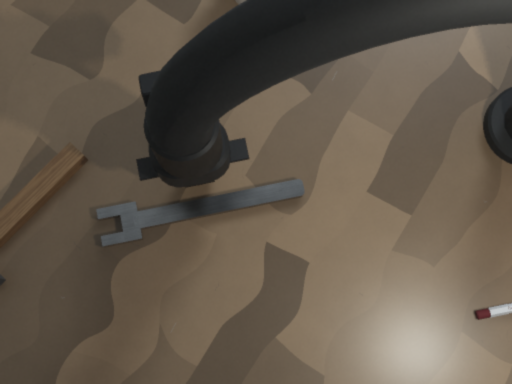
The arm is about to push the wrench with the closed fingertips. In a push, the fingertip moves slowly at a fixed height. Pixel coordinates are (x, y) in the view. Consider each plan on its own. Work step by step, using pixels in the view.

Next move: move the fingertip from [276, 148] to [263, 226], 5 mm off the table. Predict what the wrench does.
Center of mass: [193, 209]
Looking along the push, its line passes 78 mm left of the center of mass.
Pushing on the left turns it clockwise.
Answer: It slides, and turns clockwise by about 25° (seen from above).

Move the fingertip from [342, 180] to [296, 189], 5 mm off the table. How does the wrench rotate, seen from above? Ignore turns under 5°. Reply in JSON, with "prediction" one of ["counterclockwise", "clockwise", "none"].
Center of mass: [193, 209]
Looking along the push, its line passes 1 mm left of the center of mass.
That leaves almost no lever to turn it.
Answer: {"prediction": "none"}

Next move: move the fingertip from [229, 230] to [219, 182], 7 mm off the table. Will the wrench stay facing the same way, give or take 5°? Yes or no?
Center of mass: [193, 209]
Looking along the push, its line passes 34 mm right of the center of mass.
Pushing on the right turns it counterclockwise.
Answer: No
